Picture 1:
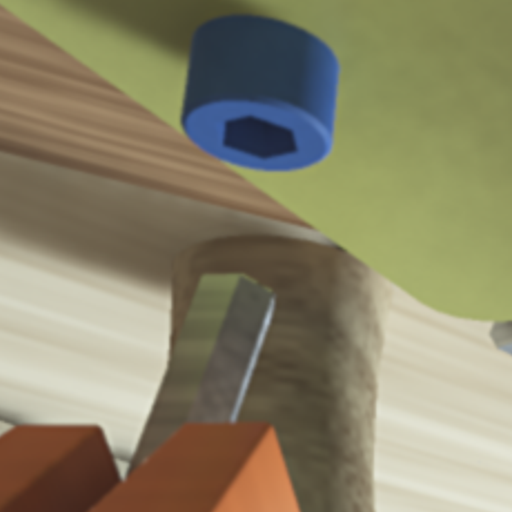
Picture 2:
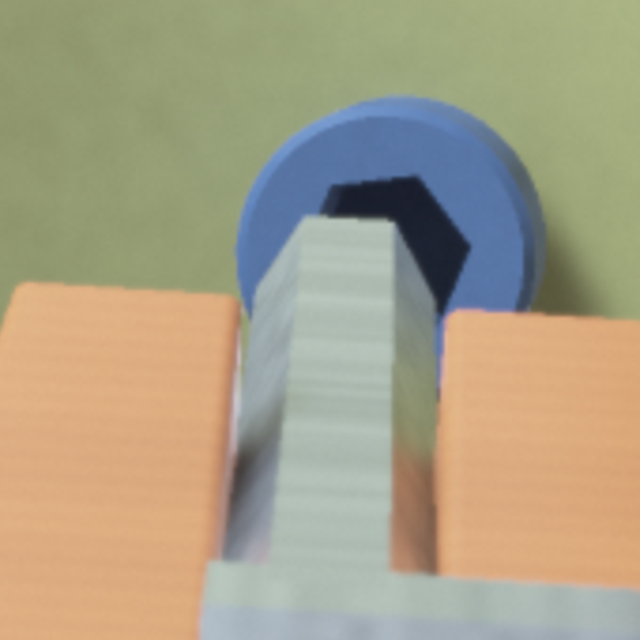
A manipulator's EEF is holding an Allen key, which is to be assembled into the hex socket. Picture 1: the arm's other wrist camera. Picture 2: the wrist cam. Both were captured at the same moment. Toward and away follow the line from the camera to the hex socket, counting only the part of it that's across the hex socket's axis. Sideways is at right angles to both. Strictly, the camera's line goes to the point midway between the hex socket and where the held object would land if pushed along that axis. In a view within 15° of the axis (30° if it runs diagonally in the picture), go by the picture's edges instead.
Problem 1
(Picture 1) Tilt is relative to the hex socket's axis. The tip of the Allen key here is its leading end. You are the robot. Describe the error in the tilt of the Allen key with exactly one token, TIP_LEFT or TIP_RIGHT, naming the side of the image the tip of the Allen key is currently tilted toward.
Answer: TIP_RIGHT

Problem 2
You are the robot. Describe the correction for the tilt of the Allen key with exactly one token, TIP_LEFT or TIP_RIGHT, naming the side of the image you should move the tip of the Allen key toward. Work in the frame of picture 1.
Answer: TIP_LEFT

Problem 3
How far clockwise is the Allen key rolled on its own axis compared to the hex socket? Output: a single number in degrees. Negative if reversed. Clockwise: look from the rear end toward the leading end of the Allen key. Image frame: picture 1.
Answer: 11
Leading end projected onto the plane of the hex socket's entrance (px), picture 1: [257, 138]
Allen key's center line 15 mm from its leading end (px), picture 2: [336, 434]
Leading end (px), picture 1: [239, 290]
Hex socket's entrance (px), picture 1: [257, 137]
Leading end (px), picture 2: [345, 291]

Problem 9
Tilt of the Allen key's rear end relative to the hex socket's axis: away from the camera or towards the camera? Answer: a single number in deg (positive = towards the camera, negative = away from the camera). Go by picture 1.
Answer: 6
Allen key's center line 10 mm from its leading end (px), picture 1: [198, 401]
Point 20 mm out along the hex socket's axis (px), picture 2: [323, 310]
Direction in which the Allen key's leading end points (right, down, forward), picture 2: [0.03, -0.09, 1.00]
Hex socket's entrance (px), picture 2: [383, 257]
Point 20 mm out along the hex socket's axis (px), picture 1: [230, 363]
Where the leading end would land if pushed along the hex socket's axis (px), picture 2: [384, 256]
